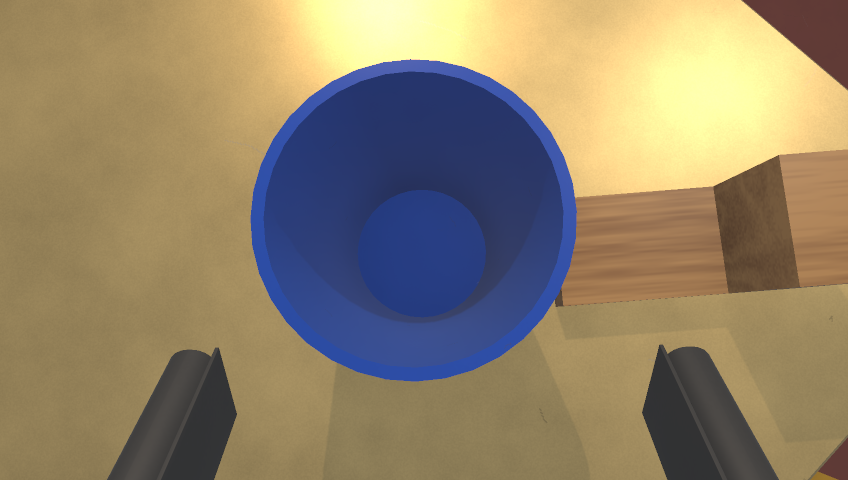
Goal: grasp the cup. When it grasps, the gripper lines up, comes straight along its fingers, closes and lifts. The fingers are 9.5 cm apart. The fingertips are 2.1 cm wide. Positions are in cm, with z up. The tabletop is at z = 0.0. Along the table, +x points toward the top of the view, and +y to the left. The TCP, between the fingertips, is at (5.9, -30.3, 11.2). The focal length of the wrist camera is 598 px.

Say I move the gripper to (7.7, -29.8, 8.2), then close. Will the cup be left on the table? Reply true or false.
false
